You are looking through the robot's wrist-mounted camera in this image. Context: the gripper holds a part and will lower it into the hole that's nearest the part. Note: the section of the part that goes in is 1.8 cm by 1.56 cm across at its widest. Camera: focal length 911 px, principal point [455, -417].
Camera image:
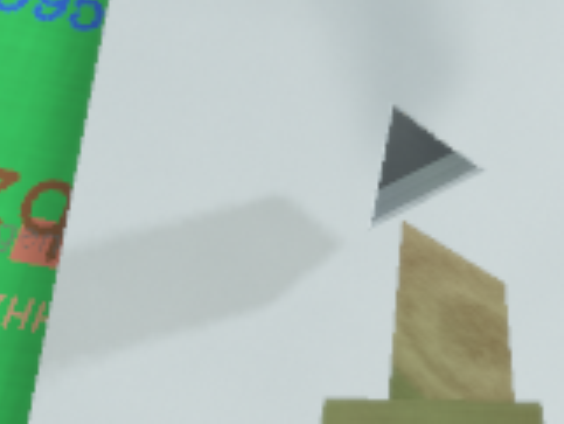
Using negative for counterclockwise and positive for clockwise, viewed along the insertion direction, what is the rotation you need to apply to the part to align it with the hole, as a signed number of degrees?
+9.3°

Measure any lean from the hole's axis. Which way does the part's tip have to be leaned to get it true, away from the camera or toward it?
Toward

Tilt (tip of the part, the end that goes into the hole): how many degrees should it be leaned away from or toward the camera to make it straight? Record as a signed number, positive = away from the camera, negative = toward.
-6.8°

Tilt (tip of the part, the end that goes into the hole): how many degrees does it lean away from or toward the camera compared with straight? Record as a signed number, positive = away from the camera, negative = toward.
6.8°

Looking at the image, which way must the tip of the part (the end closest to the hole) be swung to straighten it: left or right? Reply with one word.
left

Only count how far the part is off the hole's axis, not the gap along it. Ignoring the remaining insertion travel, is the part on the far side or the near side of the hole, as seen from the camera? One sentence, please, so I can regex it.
It is on the far side.

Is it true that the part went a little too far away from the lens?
Yes
